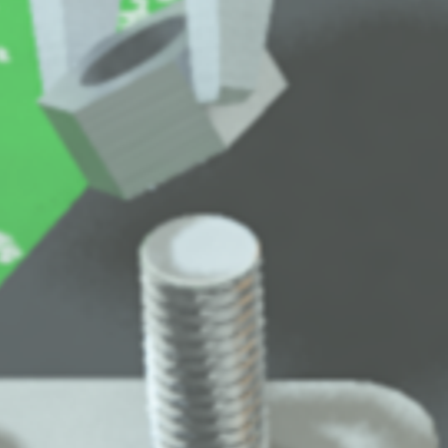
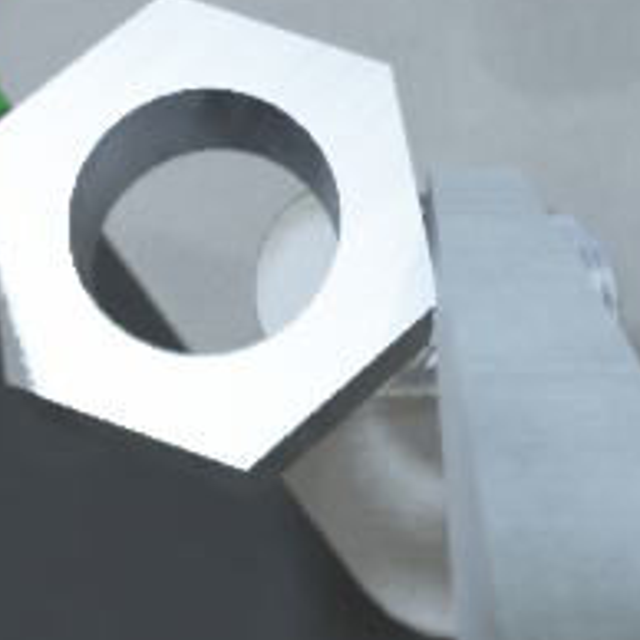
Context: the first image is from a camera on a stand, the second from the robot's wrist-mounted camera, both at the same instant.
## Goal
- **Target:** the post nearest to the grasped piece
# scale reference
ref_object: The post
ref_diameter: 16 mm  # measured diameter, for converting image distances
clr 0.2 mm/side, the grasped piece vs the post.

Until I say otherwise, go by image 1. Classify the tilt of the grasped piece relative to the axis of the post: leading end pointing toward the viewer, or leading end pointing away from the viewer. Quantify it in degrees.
toward, 16°
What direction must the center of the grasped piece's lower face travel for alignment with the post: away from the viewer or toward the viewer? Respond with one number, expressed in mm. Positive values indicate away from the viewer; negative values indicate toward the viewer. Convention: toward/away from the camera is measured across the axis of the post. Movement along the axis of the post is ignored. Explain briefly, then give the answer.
Image 1: leading end at (188, 138), post at (199, 248)
Image 2: leading end at (216, 270), post at (338, 285)
Let g be the gap along the axis, d the offset away from image 1's camera, and s the offset to the right in image 1
s ≈ -0.7 mm
In image 1 it looks 14.1 mm out along the axis: 0.82 g + 0.58 d = 14.1
In image 2 it looks 8.1 mm out along the axis: 0.51 g - 0.68 d + 0.53 s = 8.1
Solving: g = 17.0 mm, d = 0.3 mm
So: -0.3
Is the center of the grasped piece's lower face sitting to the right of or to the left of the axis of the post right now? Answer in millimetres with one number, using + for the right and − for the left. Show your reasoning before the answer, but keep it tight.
Leading end at (188, 138), post at (199, 248)
Gap along the axis ≈ 17.1 mm
Pushed straight on, it lands at (194, 246)
Its miss has a component of 5.7 px to the left
Scale that way ≈ 7.68 px/mm
Offset = 5.7 / 7.68 = 0.7 mm
So: -0.7
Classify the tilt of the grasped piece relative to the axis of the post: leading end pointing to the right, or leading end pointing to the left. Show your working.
Leading end at (188, 138)
10 mm back along its center line: (148, 73)
If it were straight, that would be at (185, 72)
The difference has a component of 36.8 px to the left
At about 7.85 px/mm, that's 36.8 / 7.85 = 4.7 mm
Its rear end leans asin(4.7 / 10) = 28° that way, so its leading end points to the right
So: right
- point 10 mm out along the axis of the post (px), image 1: (196, 184)
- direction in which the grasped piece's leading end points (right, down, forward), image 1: [0.52, 0.83, 0.19]
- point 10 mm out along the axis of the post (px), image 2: (264, 279)
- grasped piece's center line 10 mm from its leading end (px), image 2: (207, 233)
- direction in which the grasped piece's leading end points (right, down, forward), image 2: [0.00, 0.41, 0.91]
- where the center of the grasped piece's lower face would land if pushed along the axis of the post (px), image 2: (346, 280)
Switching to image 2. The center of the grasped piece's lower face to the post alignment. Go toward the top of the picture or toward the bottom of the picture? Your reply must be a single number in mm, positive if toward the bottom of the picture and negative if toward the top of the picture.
0.4
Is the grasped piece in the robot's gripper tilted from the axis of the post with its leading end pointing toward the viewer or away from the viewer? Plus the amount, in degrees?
away, 30°
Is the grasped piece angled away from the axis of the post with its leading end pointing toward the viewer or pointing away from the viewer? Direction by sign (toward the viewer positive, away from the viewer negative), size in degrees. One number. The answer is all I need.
-30
